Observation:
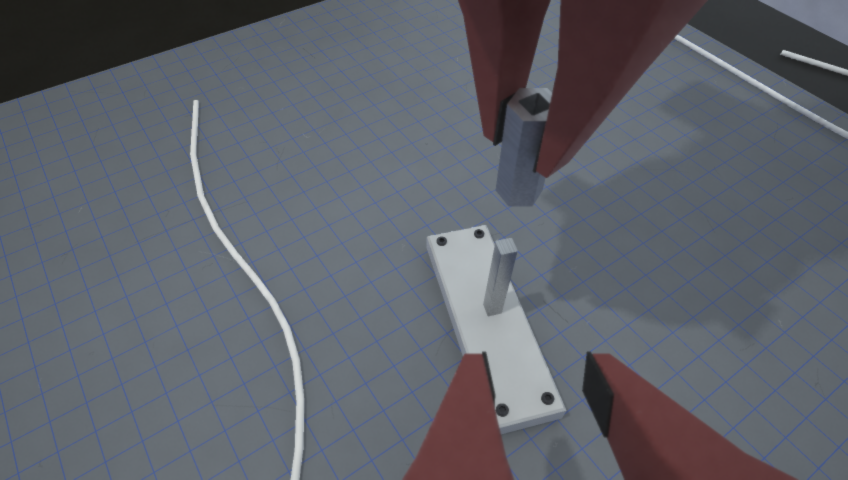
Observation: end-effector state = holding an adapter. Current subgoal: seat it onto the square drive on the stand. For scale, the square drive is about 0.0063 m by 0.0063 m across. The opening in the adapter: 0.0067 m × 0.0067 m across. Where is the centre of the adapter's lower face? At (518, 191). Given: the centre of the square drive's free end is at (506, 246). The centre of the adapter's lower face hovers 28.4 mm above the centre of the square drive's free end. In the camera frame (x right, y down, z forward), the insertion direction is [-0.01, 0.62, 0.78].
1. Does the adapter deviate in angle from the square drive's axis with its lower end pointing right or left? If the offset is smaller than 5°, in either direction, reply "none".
none
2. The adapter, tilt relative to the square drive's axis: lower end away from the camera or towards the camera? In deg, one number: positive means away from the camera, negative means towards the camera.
4
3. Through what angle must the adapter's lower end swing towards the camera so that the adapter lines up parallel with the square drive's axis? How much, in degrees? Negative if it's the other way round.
4
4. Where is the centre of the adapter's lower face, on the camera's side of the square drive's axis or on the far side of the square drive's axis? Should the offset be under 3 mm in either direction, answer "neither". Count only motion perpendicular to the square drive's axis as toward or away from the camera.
neither
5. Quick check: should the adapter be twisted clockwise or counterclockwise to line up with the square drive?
clockwise
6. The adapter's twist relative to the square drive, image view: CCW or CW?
CCW
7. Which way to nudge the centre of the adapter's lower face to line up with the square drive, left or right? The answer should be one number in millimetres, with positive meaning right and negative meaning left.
0
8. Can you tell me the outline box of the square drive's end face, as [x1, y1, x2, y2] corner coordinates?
[495, 237, 518, 254]
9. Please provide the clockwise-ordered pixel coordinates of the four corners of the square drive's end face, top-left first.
(495, 240), (511, 237), (518, 251), (501, 254)
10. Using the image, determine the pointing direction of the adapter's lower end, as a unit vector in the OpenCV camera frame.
[0.03, 0.57, 0.82]
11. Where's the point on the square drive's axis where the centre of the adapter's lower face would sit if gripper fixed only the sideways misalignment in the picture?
(518, 191)
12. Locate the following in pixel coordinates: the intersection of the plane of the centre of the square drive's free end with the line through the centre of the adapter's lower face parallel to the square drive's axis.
(506, 246)
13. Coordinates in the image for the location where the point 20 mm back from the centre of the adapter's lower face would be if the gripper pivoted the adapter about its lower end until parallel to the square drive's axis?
(529, 143)
